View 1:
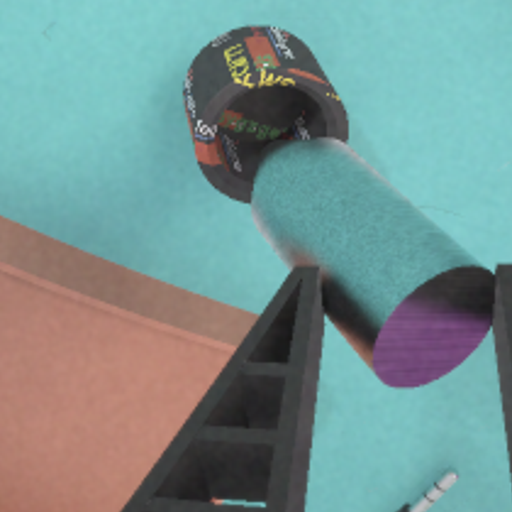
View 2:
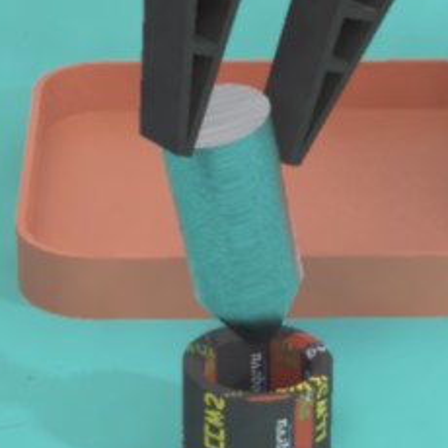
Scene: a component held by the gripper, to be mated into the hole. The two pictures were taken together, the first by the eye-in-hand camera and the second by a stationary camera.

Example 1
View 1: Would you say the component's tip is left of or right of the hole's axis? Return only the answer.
left
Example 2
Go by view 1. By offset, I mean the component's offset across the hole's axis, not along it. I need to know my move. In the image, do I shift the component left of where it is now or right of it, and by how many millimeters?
Right of it, 0.9 mm
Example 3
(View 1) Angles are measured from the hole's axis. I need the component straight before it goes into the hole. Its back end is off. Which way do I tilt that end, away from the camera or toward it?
Toward the camera.
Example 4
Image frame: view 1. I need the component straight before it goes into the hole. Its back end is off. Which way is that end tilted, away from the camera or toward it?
Away from the camera.
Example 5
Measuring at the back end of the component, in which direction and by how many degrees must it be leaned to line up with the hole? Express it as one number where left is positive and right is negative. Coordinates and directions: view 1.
+13°
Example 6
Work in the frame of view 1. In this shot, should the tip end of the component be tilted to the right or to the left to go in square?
It should be tilted to the right.
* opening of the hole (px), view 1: [273, 140]
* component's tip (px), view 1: [276, 158]
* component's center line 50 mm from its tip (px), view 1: [400, 289]
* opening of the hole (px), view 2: [257, 358]
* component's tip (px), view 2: [259, 332]
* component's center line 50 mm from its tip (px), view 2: [222, 159]
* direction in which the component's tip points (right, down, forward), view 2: [0.18, 0.83, 0.52]
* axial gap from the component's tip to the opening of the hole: 6.7 mm
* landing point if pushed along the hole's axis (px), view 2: [259, 357]
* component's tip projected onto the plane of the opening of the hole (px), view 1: [270, 143]
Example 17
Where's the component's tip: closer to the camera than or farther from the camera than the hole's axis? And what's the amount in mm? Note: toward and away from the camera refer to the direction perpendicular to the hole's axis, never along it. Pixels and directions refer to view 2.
farther, 0.9 mm
